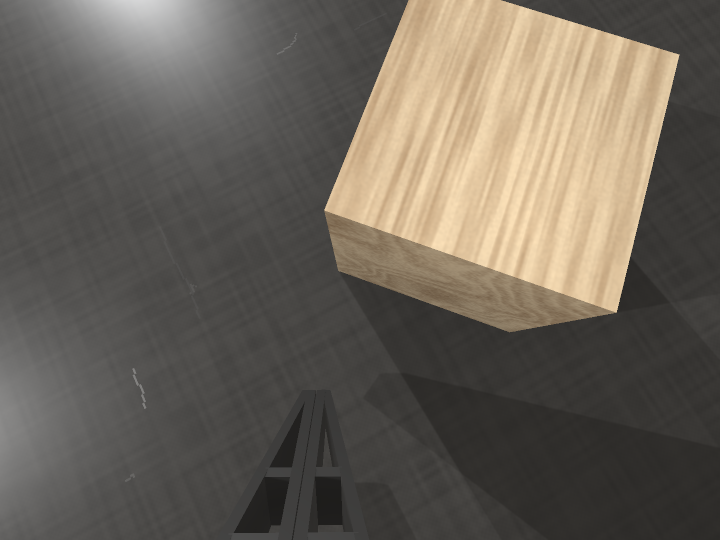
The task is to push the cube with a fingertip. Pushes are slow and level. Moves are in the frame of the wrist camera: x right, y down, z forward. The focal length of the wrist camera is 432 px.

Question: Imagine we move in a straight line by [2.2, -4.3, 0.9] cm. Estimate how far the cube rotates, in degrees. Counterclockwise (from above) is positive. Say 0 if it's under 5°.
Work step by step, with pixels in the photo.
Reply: The push goes from [317, 401] to [408, 224].
In the photo, it goes mostly up.
The center of mass is at [472, 185]. Projected to the push's height, it's at [461, 203].
The push's line passes left of the center of mass.
Pushing up, left of the center of mass, turns it clockwise.
Answer: -12

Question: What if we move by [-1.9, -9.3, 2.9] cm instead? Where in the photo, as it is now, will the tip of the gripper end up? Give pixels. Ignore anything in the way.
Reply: [264, 65]

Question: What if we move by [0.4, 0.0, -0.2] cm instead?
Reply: [331, 404]

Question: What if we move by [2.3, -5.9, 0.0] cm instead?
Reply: [415, 150]

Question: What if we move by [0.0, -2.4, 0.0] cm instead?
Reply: [317, 301]

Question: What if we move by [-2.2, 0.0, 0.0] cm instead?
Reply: [223, 401]
